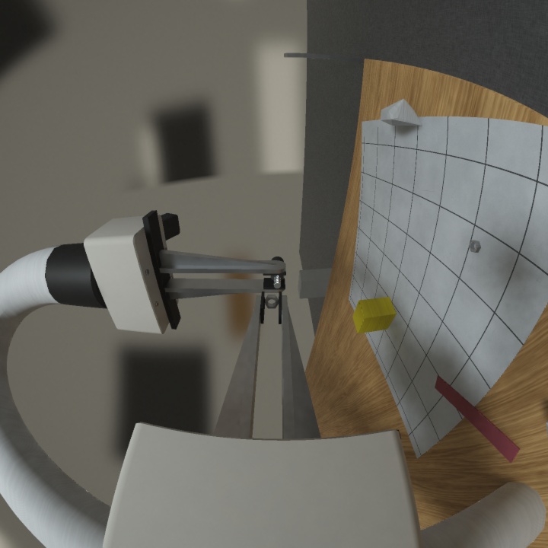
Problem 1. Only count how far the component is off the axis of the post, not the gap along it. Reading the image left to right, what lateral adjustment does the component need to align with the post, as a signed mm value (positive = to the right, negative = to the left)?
+4.3 mm
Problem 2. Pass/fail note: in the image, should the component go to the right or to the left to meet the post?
To the right
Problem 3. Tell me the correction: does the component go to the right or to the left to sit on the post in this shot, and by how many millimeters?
To the right, 4.3 millimeters
